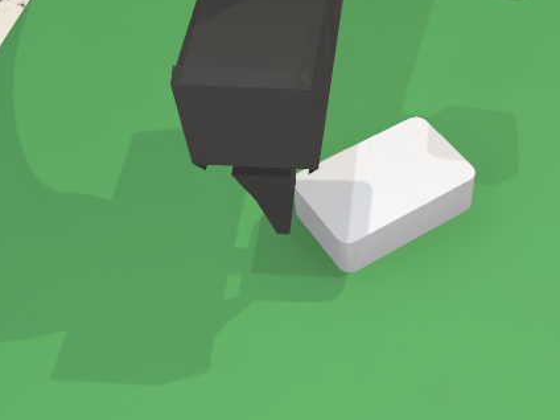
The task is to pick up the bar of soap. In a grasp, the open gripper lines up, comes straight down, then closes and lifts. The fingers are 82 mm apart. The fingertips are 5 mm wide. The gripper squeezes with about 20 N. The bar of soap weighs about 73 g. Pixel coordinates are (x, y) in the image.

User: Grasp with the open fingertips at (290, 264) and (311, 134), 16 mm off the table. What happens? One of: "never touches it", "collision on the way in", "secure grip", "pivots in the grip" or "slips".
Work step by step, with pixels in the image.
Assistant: Way in: clear.
The fingers overlap it by 7 mm from their tips.
They meet a corner or a slope.
That's too steep for friction to hold.
Answer: slips
